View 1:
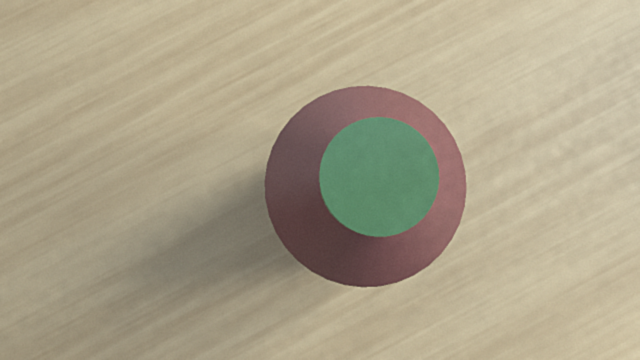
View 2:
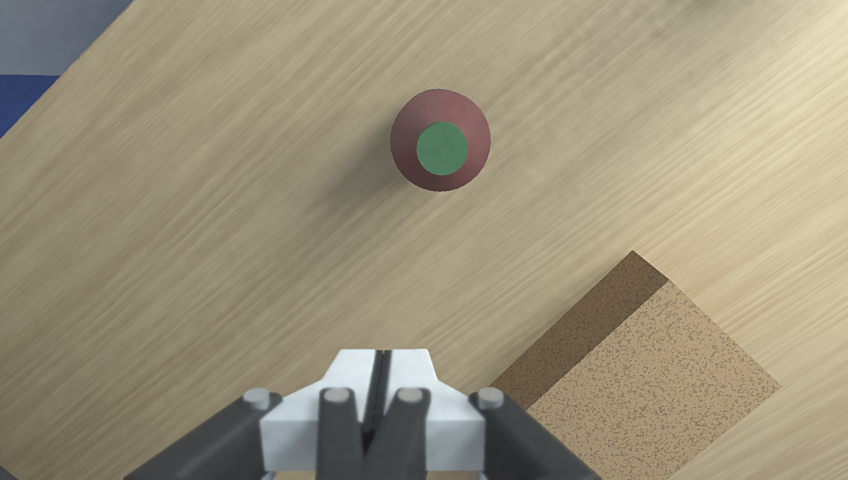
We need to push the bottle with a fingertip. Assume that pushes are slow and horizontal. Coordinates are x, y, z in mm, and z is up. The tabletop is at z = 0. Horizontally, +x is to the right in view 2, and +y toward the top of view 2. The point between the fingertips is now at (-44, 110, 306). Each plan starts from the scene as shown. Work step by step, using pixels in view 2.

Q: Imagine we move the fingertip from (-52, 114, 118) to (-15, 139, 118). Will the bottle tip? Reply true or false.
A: Center of mass: (439, 136)
Path: (395, 192) to (459, 148)
The push is 118 mm up, and the edge of the base is 31 mm past the center of mass.
Tipping takes table friction over about 0.3, and most tables have more.
Answer: true

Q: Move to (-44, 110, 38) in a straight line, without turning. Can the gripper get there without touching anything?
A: Path of the gripper's tip: (384, 370) to (412, 176)
Height above the table: 306 mm to 38 mm
After 213 mm, a finger hits the bottle at (426, 183).
Answer: No
